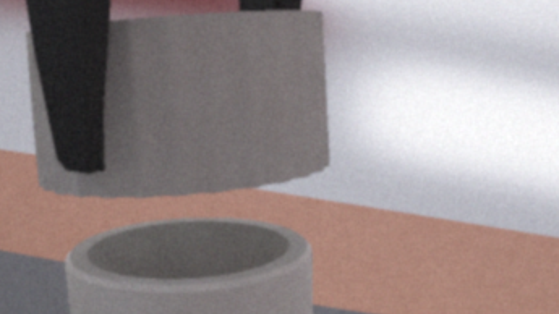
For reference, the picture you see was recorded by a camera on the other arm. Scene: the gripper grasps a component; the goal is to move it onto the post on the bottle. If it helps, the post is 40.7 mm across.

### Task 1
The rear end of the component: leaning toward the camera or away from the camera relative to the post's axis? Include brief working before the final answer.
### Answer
If it were straight, the component would be seen about 79° from end-on
It's seen about 82° from end-on
Its rear end leans 82 - 79 = 3° away from the camera, so its leading end points toward the camera
Answer: away
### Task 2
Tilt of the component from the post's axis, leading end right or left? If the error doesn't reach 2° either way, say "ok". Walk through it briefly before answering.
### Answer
Leading end at [184, 170]
20 mm back along its center line: [175, 45]
If it were straight, that would be at [178, 45]
The difference has a component of 3.0 px left
At about 6.34 px/mm, that's 3.0 / 6.34 = 0.5 mm
Its rear end leans asin(0.5 / 20) = 1° that way, so its leading end points right
Answer: ok
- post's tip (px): [188, 246]
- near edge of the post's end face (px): [190, 284]
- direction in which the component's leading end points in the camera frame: [0.05, 0.98, 0.20]
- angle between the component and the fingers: 5°
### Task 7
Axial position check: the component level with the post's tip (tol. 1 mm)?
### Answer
no
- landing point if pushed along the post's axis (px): [188, 246]
